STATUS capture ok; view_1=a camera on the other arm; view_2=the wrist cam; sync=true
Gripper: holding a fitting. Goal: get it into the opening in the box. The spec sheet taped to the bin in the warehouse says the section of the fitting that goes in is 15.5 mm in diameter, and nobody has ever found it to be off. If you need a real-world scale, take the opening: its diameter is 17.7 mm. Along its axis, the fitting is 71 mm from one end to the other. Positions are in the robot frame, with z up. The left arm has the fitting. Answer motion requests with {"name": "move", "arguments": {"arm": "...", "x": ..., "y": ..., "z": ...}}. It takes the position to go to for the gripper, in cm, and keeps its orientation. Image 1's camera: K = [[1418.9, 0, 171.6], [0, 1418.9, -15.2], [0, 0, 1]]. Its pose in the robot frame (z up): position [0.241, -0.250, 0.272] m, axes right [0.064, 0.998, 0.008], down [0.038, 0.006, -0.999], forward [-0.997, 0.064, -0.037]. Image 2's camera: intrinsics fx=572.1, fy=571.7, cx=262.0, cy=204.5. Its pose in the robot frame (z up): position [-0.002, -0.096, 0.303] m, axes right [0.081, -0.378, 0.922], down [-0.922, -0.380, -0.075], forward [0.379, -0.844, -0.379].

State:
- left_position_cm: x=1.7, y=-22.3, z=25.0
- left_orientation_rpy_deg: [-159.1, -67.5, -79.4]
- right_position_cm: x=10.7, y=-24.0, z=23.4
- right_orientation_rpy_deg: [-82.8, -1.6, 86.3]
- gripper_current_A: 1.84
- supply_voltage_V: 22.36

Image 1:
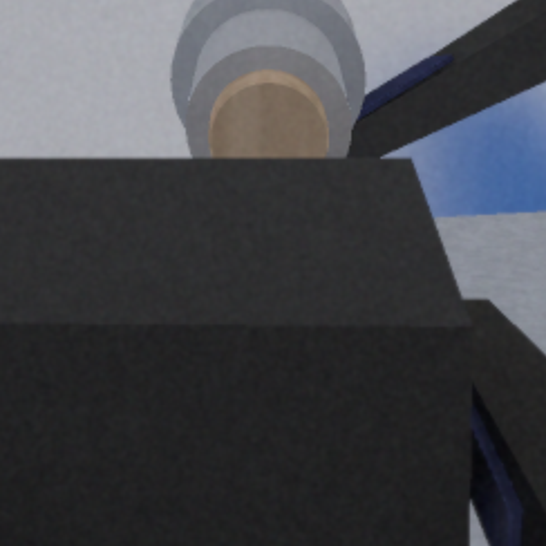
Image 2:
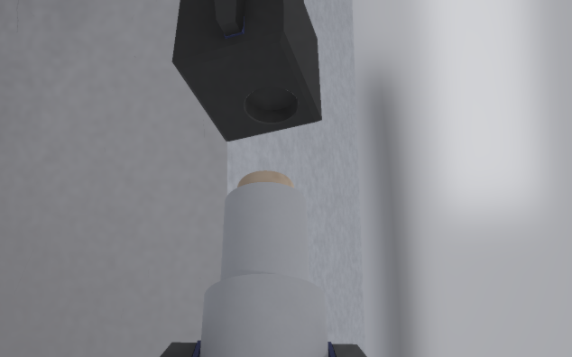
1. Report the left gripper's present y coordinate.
-22.3

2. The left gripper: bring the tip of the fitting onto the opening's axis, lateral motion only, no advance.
{"name": "move", "arguments": {"arm": "left", "x": 1.5, "y": -23.6, "z": 24.6}}

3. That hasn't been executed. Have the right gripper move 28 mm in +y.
{"name": "move", "arguments": {"arm": "right", "x": 10.7, "y": -21.2, "z": 23.4}}
